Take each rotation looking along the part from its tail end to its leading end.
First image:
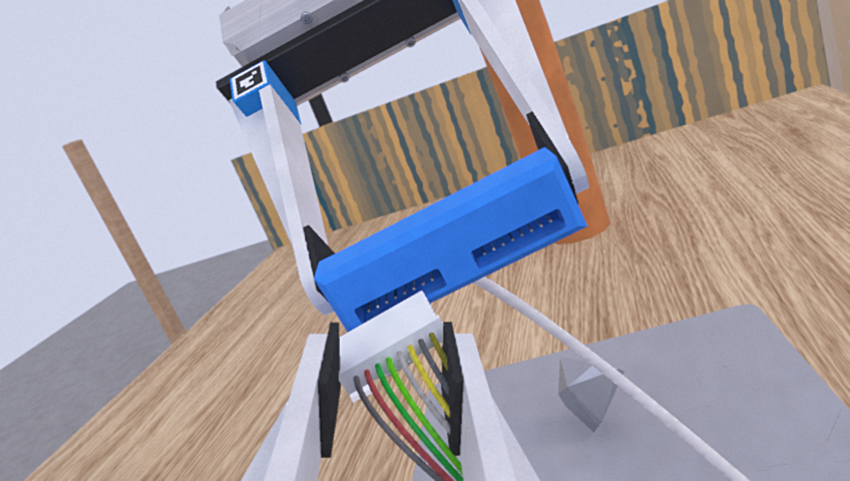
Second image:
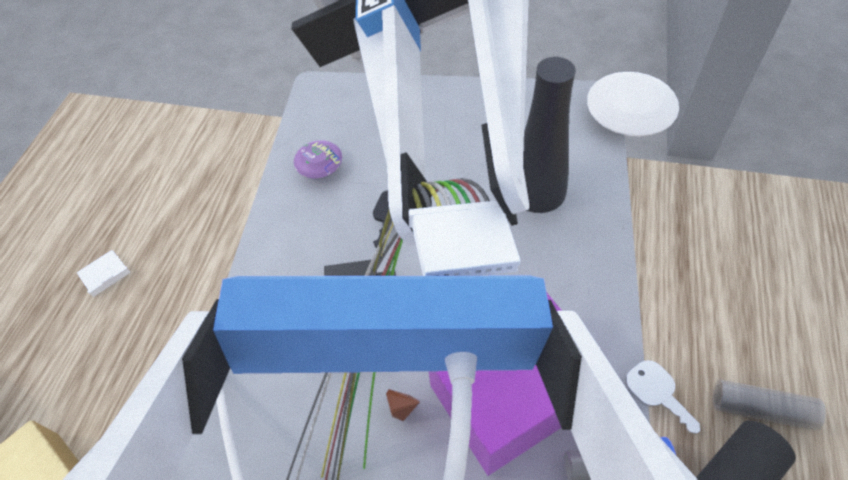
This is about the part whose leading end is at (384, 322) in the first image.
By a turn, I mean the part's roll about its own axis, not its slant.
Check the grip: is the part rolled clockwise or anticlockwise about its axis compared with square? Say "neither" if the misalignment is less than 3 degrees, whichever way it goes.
anticlockwise
